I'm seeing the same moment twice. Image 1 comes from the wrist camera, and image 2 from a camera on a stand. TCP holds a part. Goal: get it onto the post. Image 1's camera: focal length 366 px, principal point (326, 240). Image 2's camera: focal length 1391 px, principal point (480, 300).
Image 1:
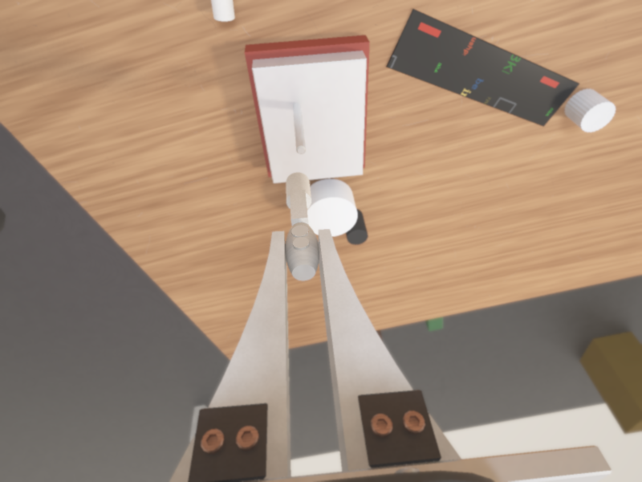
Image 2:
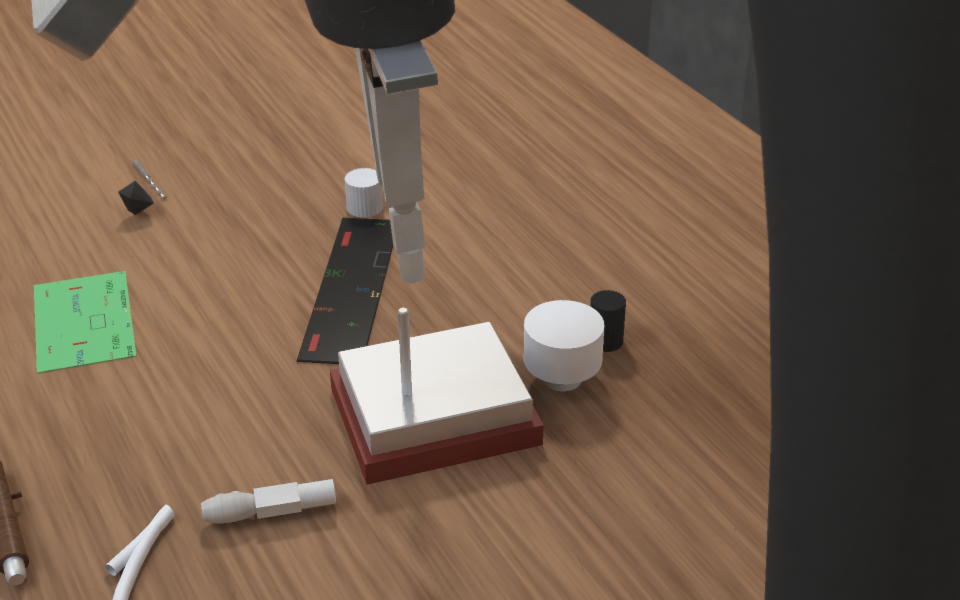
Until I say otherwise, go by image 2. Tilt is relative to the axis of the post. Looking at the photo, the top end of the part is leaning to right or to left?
left
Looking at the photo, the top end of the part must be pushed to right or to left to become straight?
right
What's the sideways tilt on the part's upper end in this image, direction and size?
Left, 4°
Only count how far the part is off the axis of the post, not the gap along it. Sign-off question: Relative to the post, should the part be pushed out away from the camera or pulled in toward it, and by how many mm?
Out away from the camera, 2.2 mm
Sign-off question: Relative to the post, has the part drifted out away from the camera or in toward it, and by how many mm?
In toward the camera, 2.2 mm
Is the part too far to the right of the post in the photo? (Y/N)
Y
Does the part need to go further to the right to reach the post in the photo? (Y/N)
N
